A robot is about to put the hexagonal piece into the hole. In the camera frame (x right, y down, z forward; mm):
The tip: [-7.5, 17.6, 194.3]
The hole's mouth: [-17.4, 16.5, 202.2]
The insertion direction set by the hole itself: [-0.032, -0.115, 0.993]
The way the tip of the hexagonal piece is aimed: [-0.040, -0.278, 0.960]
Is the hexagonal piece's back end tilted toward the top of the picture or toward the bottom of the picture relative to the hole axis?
down
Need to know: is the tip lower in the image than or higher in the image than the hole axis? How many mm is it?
lower, 0.2 mm
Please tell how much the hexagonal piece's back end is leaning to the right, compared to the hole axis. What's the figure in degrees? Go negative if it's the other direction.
1
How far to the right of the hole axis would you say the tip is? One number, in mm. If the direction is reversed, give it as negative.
9.7
